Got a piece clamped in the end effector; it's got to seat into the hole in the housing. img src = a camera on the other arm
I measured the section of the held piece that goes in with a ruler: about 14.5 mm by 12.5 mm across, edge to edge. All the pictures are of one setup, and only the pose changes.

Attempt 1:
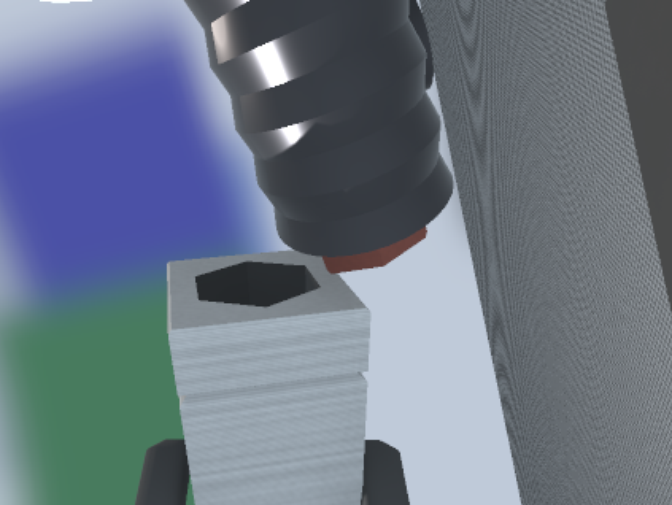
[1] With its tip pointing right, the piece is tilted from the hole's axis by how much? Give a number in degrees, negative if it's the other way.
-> 19
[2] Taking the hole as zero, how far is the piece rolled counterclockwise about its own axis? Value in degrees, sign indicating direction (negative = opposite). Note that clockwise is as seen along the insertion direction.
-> -8
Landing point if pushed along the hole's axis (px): (371, 269)
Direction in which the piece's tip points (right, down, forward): [0.36, 0.78, 0.51]

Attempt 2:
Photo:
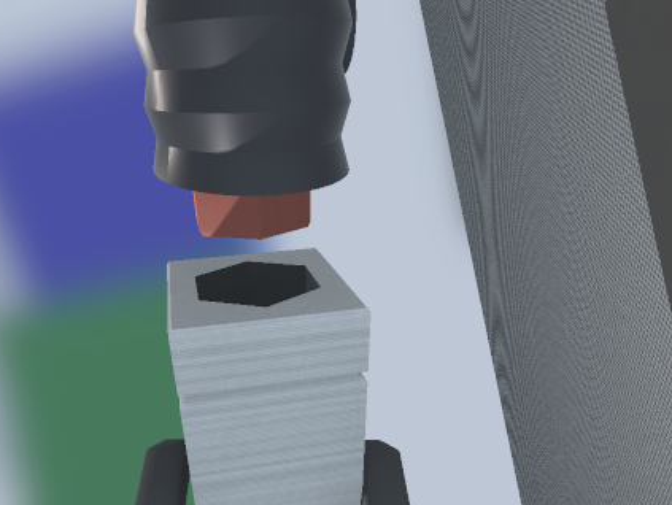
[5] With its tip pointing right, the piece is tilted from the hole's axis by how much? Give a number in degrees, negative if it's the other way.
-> 0
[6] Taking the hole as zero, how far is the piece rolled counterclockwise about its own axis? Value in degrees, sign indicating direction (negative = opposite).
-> 0
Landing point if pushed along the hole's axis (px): (255, 281)
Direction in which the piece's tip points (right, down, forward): [0.03, 0.87, 0.50]

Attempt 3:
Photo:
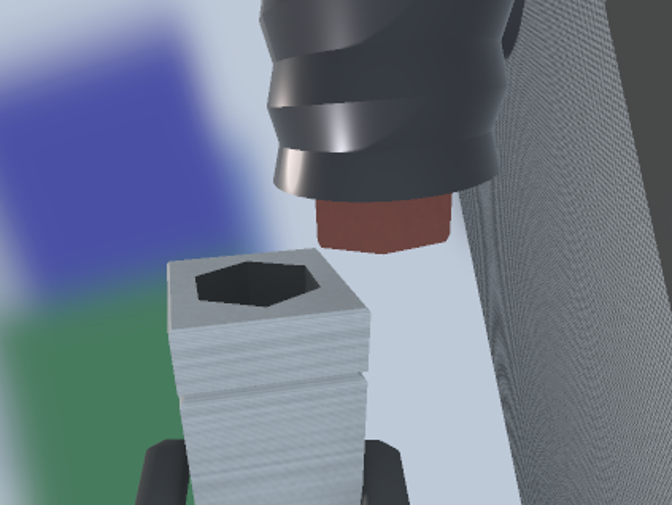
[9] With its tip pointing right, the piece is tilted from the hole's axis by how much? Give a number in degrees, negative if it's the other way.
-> 3
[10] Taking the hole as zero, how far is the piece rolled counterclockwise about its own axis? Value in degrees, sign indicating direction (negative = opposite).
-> -19
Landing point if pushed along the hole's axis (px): (377, 304)
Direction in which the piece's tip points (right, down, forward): [0.08, 0.88, 0.46]
